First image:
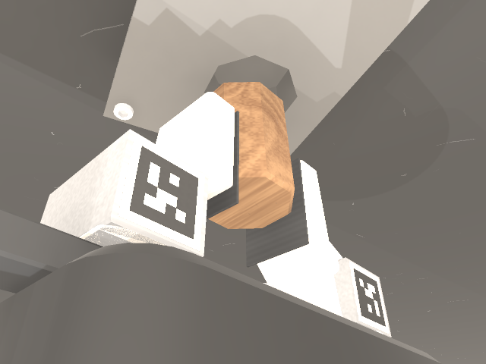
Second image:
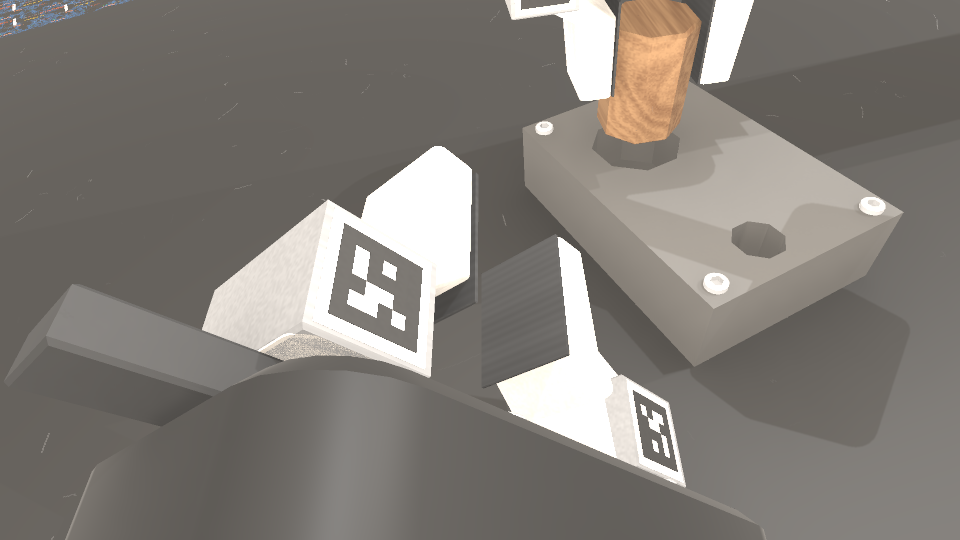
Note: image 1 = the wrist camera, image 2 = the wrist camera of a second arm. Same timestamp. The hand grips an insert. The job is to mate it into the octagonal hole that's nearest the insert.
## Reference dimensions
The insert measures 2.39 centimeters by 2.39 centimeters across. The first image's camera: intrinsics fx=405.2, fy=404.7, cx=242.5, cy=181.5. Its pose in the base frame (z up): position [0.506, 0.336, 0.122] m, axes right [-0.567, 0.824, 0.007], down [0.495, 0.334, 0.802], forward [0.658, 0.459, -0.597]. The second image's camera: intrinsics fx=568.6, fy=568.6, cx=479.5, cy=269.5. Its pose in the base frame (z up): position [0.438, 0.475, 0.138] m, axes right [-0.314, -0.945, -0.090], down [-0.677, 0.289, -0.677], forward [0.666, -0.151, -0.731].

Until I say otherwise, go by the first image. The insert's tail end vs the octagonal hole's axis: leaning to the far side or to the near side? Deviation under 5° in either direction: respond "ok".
ok
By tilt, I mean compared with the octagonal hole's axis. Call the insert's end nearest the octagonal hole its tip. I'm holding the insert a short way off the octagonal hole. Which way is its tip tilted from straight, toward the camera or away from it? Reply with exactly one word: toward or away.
away
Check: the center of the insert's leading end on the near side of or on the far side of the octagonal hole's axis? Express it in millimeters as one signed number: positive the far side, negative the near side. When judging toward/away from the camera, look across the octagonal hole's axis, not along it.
1.6
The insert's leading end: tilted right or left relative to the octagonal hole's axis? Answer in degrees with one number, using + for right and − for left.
-1
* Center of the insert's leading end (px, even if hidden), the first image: [241, 112]
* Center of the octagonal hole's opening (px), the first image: [250, 94]
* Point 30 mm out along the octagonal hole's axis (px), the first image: [253, 171]
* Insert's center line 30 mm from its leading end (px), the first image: [244, 191]
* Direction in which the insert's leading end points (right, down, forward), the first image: [-0.03, -0.78, 0.62]
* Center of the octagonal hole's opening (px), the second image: [635, 143]
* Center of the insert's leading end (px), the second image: [637, 121]
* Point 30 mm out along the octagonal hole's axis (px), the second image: [647, 55]
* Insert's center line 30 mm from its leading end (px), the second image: [651, 31]
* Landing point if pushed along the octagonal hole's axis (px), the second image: [635, 137]
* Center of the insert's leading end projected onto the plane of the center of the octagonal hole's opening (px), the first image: [241, 98]
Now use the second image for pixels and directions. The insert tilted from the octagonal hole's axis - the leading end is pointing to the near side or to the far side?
Far side
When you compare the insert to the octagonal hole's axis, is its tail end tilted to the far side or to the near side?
Near side
